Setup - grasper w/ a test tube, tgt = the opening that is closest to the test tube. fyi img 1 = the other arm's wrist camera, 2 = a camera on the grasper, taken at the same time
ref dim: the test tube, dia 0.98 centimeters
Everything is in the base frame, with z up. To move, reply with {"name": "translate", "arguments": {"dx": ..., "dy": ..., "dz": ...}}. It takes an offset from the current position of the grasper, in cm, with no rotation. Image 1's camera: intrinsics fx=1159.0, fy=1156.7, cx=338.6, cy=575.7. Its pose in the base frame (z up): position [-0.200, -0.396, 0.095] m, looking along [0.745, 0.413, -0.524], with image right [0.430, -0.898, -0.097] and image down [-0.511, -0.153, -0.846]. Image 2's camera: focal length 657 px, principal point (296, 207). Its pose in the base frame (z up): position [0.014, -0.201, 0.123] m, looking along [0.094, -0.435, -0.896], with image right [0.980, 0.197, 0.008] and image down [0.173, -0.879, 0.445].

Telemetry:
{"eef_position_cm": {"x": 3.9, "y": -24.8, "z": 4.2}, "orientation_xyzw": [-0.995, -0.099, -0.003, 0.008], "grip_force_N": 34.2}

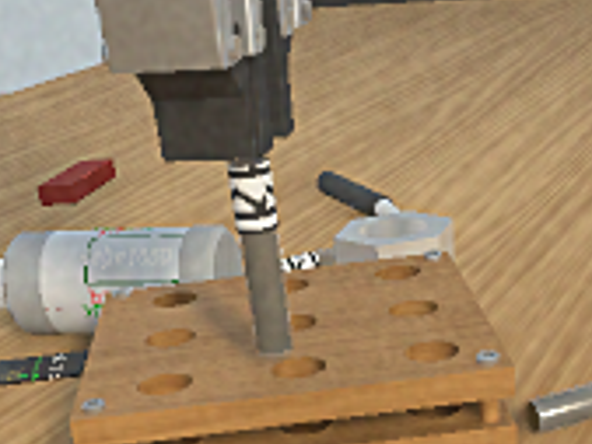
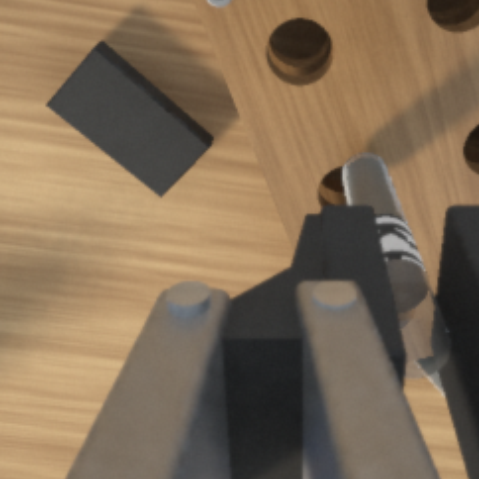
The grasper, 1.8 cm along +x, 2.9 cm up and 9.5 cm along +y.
{"name": "translate", "arguments": {"dx": 1.8, "dy": 9.5, "dz": 2.9}}

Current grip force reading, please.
34.2 N
